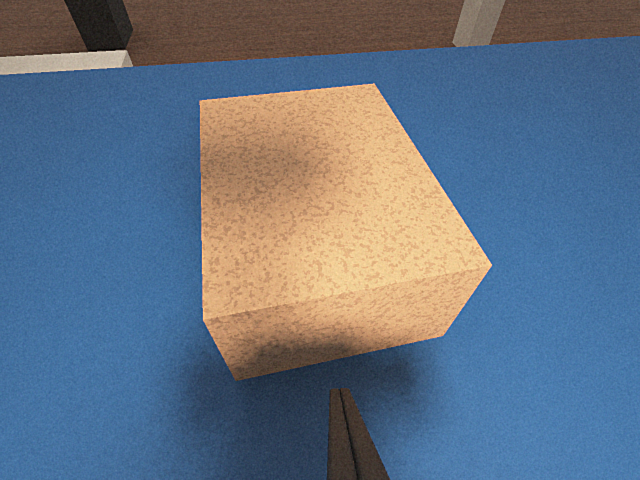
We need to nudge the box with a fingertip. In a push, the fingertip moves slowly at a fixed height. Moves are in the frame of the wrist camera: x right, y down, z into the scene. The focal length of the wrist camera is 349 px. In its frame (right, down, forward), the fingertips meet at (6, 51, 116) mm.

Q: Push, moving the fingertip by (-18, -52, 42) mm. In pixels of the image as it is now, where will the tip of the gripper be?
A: (293, 237)

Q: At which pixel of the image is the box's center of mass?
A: (314, 211)

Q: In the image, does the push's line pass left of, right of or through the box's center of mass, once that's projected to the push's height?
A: Left of it

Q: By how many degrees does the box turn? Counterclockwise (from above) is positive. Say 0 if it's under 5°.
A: -9

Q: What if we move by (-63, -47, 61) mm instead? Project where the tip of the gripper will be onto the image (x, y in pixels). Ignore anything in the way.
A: (208, 248)

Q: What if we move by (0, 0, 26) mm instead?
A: (335, 365)

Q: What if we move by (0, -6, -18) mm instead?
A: (342, 401)

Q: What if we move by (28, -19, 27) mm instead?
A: (403, 316)
